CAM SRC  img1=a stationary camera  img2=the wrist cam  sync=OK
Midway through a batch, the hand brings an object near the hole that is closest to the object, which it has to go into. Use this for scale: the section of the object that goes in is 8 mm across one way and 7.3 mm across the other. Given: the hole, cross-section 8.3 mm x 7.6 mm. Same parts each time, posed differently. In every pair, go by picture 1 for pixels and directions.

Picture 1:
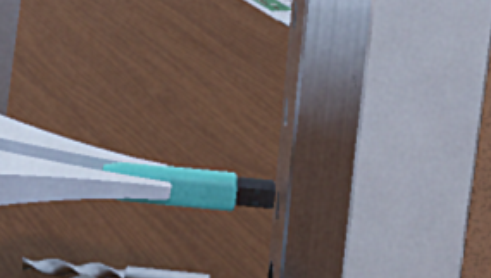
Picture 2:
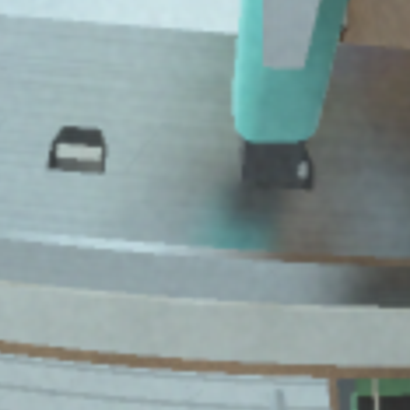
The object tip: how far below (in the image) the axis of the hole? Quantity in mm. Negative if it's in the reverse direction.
-3
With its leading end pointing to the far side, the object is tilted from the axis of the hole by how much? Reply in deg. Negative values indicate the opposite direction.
2
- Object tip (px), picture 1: [273, 196]
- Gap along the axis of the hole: 2 mm

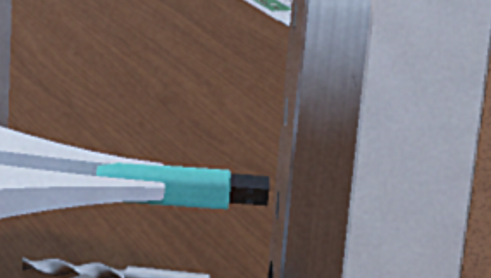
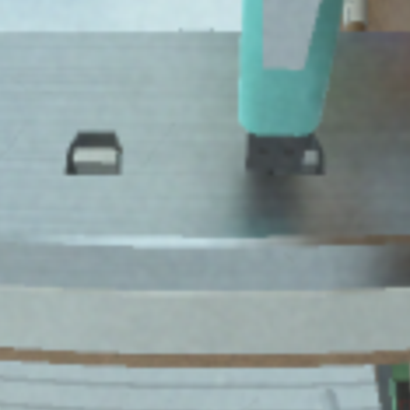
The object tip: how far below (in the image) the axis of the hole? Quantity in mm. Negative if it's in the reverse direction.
-4
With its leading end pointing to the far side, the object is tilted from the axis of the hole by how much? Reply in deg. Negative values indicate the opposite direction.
-3
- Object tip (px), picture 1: [268, 192]
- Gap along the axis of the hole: 3 mm

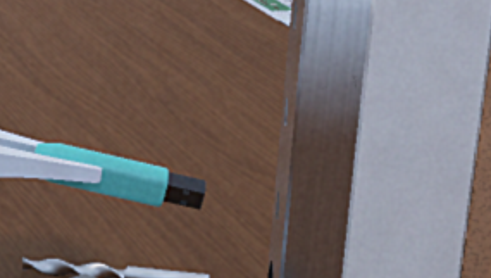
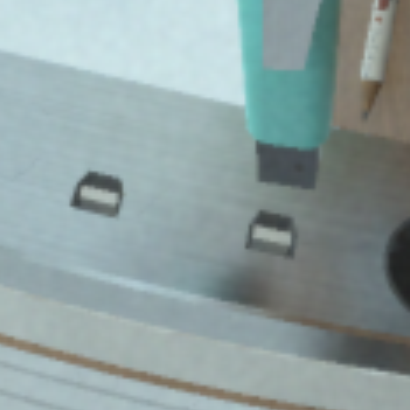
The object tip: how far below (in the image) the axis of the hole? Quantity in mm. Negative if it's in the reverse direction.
-1
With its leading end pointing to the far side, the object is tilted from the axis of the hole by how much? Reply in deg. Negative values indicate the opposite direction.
5
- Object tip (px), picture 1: [202, 196]
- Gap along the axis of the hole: 23 mm

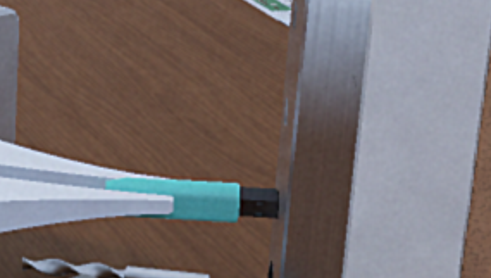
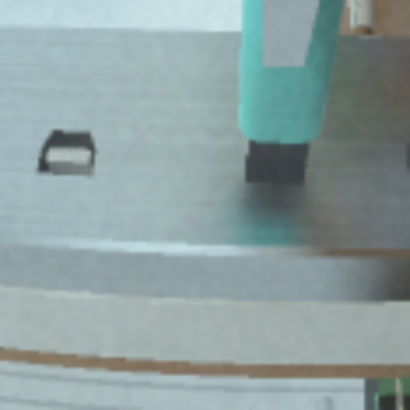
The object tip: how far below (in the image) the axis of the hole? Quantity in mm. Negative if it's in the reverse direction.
0
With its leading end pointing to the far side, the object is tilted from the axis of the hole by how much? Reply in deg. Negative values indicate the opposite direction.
0
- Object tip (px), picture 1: [277, 205]
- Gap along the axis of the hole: 0 mm

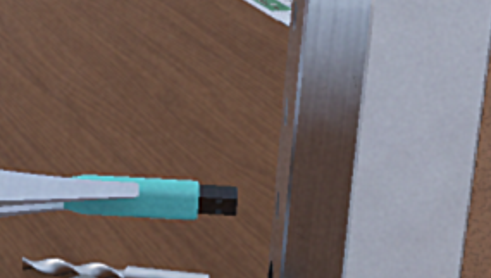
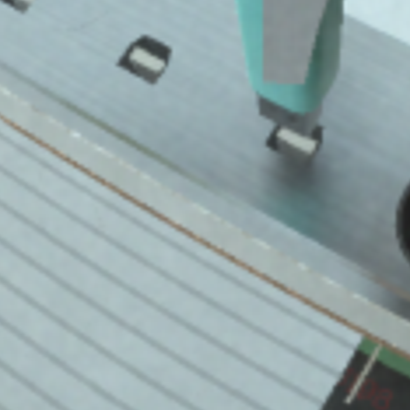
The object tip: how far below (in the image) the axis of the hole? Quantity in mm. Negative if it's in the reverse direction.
0
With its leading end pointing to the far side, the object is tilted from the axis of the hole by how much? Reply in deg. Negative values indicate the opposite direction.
0
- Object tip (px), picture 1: [236, 202]
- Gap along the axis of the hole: 13 mm

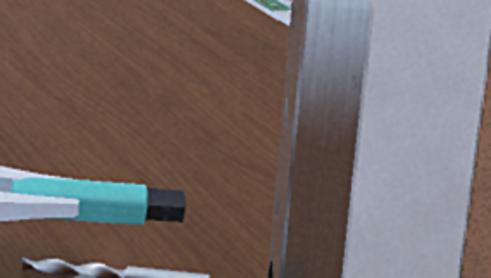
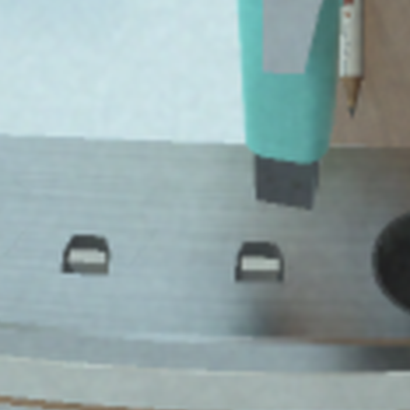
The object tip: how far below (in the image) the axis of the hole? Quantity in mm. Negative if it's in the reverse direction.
2
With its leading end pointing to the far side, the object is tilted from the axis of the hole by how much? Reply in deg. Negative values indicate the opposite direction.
7
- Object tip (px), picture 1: [183, 208]
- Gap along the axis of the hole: 29 mm
